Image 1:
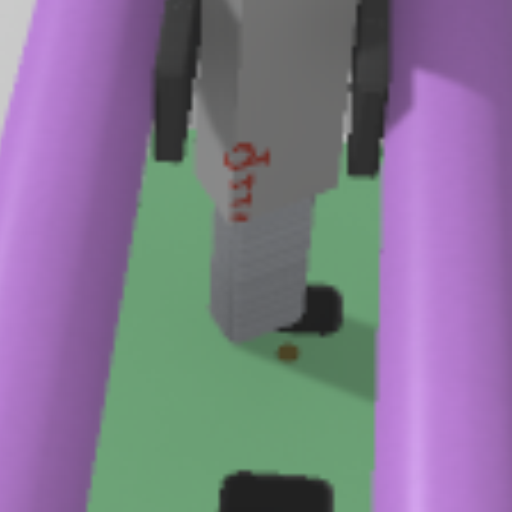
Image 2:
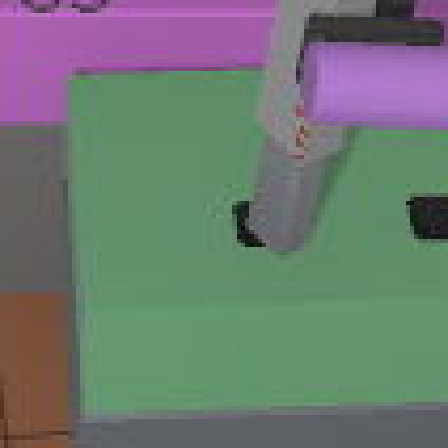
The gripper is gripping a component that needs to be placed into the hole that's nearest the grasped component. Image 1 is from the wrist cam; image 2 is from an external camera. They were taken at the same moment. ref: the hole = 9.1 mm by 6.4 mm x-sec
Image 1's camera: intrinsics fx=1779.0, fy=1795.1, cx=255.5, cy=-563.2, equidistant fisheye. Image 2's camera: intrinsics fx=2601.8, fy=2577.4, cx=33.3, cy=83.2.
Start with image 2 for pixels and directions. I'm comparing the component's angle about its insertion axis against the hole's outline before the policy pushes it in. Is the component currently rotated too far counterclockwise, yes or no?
Yes.

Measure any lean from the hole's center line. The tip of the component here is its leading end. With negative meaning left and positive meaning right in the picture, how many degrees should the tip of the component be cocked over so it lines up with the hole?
6.0°

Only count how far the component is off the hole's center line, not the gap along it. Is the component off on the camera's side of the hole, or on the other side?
the camera's side

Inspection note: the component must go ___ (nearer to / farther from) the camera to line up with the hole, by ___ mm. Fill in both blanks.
Farther from, 3 mm

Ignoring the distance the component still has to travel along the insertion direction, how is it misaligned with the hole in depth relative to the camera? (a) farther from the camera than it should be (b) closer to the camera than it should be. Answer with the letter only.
b

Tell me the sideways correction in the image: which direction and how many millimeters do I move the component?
Left, 2 mm

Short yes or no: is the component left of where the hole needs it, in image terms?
No

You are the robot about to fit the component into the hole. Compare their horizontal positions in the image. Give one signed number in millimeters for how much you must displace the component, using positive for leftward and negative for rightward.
+2 mm

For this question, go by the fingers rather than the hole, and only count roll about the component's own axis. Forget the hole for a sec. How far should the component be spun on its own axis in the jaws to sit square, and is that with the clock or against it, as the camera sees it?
31.8 degrees with the clock

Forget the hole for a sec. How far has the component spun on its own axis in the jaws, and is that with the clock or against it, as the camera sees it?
31.8 degrees against the clock

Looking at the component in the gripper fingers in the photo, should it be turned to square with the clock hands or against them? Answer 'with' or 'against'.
with
